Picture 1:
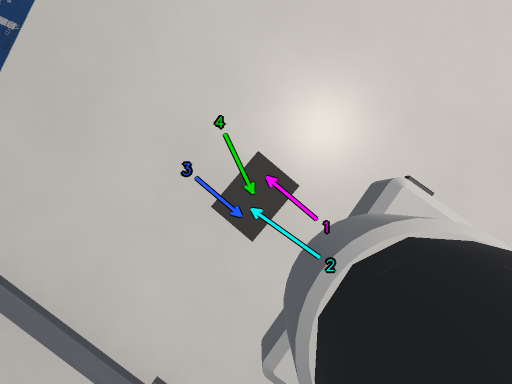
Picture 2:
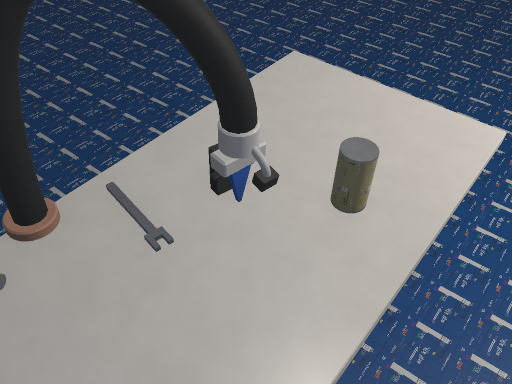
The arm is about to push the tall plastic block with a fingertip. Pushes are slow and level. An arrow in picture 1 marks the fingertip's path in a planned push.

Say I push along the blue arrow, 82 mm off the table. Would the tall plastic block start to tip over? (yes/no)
yes
